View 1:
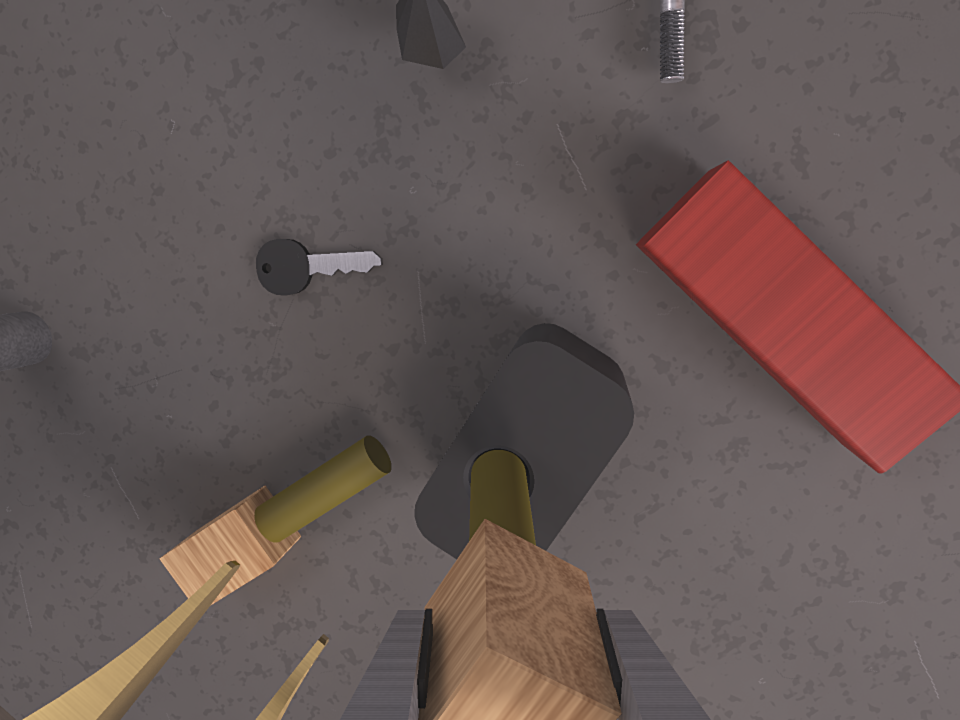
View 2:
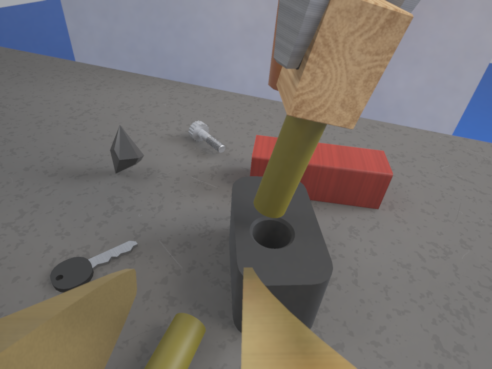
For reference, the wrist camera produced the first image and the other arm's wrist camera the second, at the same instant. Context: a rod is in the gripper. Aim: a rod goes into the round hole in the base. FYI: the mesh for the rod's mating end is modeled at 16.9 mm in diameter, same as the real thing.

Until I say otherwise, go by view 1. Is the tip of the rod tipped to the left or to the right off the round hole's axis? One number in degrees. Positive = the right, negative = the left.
-10
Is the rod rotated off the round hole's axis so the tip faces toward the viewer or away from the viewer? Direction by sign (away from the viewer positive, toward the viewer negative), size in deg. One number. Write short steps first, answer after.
Tip at (498, 474)
50 mm back along its center line: (503, 572)
If it were straight, that would be at (473, 547)
The difference has a component of 14.8 px away from the viewer
At about 3.87 px/mm, that's 14.8 / 3.87 = 3.8 mm
Its back end leans asin(3.8 / 50) = 4° that way, so its tip points toward the viewer
=> -4
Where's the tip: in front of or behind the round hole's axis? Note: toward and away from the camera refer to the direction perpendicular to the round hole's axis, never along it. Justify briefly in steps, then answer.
View 1: tip at (498, 474), round hole at (498, 479)
View 2: tip at (269, 205), round hole at (272, 231)
Let g be the gap along the axis, d the offset away from view 1's camera, and s the offset to the right in view 1
s ≈ -0.6 mm
In view 1 it looks -1.5 mm out along the axis: 0.36 g + 0.93 d = -1.5
In view 2 it looks 12.5 mm out along the axis: 0.7 g - 0.62 d + 0.34 s = 12.5
Solving: g = 12.5 mm, d = -6.4 mm
=> In front
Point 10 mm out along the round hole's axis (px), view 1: (494, 491)
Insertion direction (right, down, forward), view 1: [0.15, -0.18, 0.97]
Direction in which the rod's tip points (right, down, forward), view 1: [0.00, -0.30, 0.95]
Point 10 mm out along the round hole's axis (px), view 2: (274, 217)
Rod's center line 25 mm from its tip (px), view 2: (286, 167)
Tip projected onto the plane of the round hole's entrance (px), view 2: (266, 223)
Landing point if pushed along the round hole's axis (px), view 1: (502, 461)
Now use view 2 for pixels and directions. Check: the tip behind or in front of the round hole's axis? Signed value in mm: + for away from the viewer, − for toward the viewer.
5.4
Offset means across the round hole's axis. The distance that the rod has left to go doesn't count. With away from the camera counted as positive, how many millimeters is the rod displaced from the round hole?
5.4 mm
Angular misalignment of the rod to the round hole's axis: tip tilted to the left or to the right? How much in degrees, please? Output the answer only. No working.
Left, 11 deg
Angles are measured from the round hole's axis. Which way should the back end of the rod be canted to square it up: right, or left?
It should be canted left.
